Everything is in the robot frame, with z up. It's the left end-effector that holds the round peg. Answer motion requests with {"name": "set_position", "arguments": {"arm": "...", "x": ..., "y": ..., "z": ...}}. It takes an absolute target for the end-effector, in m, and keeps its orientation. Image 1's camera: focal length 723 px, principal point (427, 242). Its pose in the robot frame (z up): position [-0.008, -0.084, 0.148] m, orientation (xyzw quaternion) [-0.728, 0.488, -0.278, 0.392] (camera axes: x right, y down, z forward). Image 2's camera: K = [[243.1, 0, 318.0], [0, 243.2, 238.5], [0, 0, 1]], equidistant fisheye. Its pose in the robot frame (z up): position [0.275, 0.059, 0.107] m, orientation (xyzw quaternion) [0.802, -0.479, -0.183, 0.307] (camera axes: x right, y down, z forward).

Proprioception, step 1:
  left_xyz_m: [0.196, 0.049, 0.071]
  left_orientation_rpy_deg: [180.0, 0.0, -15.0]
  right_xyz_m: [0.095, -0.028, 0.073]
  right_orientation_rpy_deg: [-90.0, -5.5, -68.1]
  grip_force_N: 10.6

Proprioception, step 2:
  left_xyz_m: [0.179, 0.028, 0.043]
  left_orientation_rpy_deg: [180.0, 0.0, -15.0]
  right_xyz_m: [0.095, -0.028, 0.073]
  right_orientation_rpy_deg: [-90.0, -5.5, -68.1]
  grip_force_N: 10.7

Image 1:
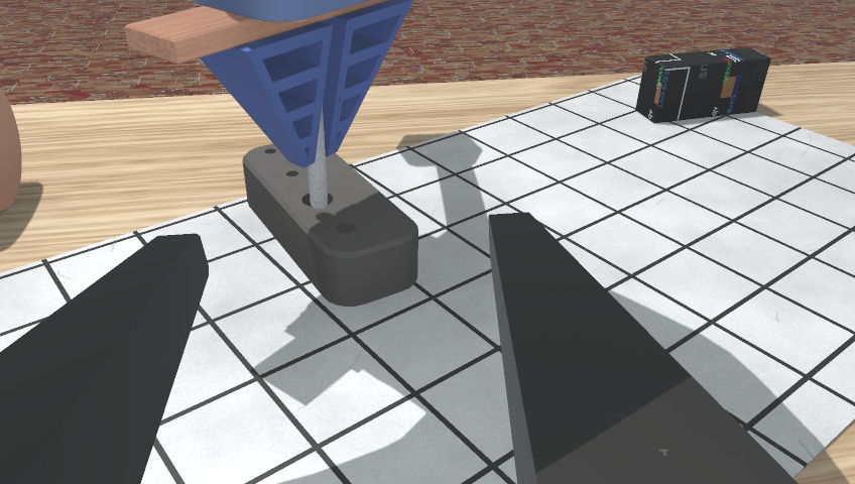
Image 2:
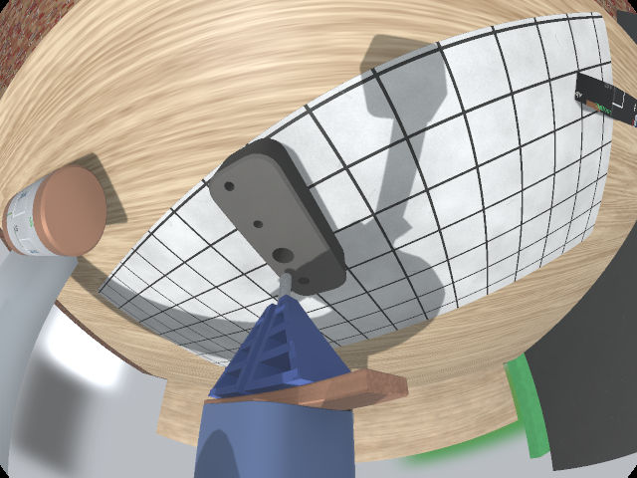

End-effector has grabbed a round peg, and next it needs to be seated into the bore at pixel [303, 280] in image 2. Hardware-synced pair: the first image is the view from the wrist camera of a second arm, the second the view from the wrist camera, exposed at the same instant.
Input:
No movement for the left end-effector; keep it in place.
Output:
{"name": "set_position", "arguments": {"arm": "left", "x": 0.179, "y": 0.028, "z": 0.043}}

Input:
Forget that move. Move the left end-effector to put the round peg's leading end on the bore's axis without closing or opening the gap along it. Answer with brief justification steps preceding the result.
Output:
Now at [0.179, 0.028, 0.043]
Move by [-0.004, -0.012, 0.000]
x: 0.179 - 0.004 = 0.175
y: 0.028 - 0.012 = 0.016
z: 0.043 + 0.000 = 0.043
So: {"name": "set_position", "arguments": {"arm": "left", "x": 0.175, "y": 0.016, "z": 0.043}}

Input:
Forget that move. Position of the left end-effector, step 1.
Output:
[0.196, 0.049, 0.071]
